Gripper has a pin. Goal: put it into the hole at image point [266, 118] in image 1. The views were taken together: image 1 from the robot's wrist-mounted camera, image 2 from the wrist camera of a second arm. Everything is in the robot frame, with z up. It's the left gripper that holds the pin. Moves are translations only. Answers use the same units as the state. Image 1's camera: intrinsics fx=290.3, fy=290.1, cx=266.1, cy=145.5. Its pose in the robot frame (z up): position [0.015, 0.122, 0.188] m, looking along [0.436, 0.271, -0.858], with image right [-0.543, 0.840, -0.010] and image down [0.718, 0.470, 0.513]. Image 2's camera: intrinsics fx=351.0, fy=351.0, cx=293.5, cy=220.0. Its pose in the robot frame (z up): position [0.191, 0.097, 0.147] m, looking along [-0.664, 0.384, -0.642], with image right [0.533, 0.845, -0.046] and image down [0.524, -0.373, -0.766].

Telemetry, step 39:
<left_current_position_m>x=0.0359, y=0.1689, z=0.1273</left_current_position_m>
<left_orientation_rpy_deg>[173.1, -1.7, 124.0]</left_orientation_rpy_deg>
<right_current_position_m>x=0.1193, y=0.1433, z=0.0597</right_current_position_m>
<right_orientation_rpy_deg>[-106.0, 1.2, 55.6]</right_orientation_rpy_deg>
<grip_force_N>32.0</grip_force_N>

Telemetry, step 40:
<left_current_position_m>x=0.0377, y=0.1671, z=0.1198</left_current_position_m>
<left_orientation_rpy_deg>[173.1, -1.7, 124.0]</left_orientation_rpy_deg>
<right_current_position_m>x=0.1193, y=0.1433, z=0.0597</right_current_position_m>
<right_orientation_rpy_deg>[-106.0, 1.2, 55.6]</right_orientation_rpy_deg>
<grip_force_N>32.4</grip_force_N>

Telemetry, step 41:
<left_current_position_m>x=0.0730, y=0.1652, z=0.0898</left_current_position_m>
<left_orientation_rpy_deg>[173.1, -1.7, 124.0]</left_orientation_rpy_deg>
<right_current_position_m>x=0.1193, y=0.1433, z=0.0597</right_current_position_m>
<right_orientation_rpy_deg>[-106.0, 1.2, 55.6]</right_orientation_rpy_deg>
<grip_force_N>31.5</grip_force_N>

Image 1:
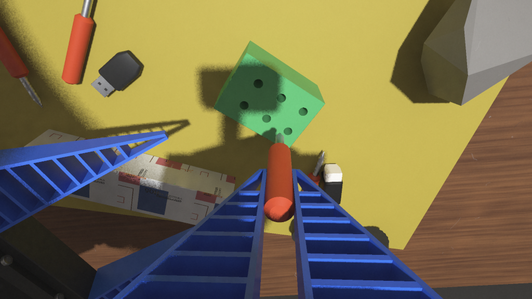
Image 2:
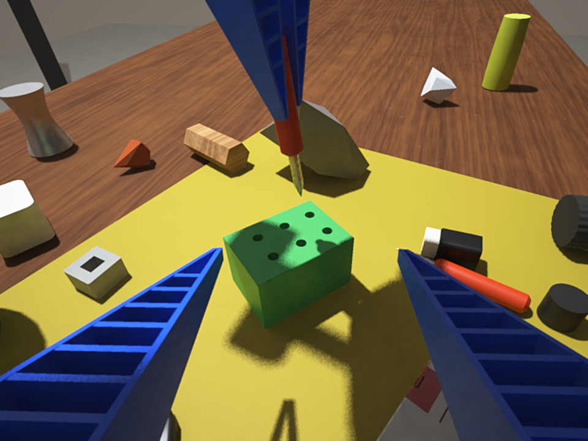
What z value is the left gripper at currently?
0.0898 m
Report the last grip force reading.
31.5 N
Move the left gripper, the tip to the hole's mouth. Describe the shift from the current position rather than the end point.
x=0.0061, y=-0.0049, z=-0.0235
